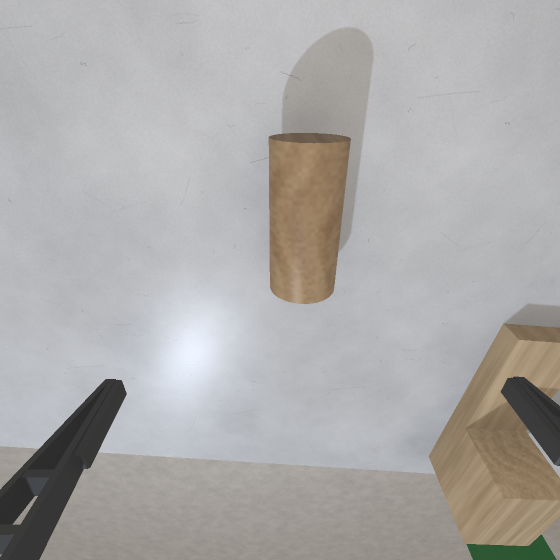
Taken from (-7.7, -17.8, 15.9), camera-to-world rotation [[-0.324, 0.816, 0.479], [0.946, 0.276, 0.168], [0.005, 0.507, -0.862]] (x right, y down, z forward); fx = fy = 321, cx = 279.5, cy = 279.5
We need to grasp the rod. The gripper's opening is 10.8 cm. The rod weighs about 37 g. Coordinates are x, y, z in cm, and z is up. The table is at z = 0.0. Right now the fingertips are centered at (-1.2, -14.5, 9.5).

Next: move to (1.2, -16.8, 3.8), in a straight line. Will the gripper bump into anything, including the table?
No.

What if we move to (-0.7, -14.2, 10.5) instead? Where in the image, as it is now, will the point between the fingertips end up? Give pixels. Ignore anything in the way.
(320, 429)

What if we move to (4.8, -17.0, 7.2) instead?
(201, 421)
